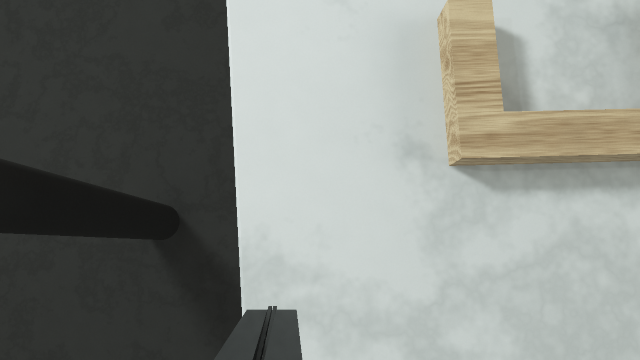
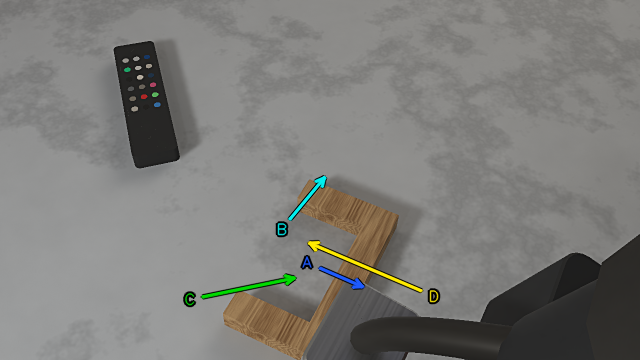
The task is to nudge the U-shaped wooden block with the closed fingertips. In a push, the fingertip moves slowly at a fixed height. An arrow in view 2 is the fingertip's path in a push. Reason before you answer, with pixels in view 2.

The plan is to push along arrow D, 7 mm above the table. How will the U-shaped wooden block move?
Center of mass: (328, 273)
Path: (421, 290) to (309, 243)
Looking along the push, its line passes 23 mm right of the center of mass.
Pushing on the right turns it counterclockwise.
Answer: It slides, and turns counterclockwise by about 35° (seen from above).
